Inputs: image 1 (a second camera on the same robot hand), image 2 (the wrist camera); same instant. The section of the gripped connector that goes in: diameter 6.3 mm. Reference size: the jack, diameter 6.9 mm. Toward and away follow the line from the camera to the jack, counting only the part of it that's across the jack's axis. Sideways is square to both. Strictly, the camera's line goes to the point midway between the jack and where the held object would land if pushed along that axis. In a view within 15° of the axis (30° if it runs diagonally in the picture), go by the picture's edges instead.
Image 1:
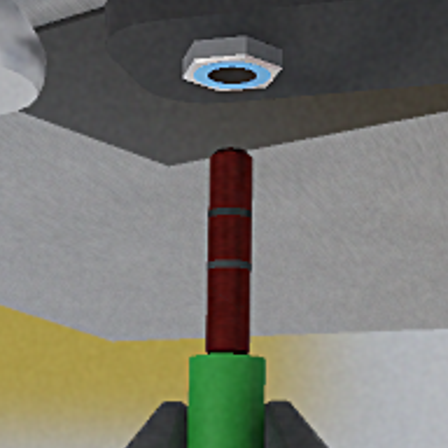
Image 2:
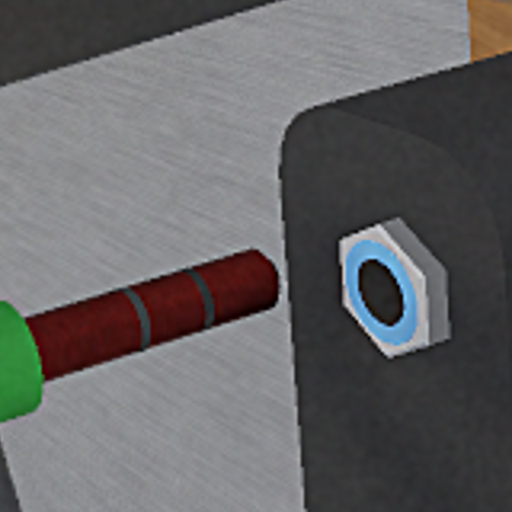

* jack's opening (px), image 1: [232, 75]
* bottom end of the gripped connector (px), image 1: [231, 151]
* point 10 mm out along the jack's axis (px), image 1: [231, 144]
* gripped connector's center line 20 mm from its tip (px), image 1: [228, 288]
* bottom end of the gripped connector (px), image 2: [267, 276]
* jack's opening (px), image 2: [380, 292]
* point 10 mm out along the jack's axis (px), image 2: [302, 319]
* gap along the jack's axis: 9 mm
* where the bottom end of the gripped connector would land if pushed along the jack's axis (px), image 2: [335, 254]
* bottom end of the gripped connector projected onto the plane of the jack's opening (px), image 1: [231, 92]
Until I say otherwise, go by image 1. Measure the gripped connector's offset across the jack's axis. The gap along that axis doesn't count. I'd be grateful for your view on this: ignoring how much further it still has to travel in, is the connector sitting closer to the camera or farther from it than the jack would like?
farther
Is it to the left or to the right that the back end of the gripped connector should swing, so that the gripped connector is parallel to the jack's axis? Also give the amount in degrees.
0.8 degrees right
